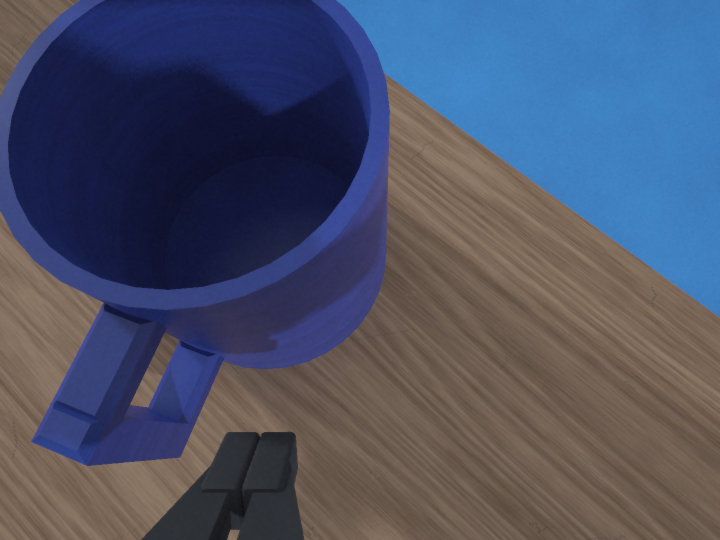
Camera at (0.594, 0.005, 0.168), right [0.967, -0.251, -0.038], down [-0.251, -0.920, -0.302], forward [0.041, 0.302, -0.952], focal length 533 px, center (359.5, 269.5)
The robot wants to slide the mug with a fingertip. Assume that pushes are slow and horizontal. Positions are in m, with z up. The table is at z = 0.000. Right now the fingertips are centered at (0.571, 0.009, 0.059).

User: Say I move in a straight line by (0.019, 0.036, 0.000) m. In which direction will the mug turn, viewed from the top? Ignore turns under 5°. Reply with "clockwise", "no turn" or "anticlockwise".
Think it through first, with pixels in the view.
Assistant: The push goes from (262, 450) to (316, 257).
In the view, it goes mostly up.
The center of mass is at (238, 232). Projected to the push's height, it's at (210, 191).
The push's line passes right of the center of mass.
Pushing up, right of the center of mass, turns it counterclockwise.
Answer: anticlockwise

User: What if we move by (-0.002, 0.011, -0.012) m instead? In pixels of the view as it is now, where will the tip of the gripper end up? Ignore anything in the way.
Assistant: (257, 403)

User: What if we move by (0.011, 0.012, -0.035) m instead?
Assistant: (322, 392)

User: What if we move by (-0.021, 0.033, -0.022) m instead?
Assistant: (175, 336)

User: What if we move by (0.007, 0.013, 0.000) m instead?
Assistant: (283, 376)

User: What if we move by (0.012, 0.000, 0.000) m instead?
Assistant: (321, 434)

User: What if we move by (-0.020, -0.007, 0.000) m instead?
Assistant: (167, 517)

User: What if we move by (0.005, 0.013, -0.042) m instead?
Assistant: (302, 395)
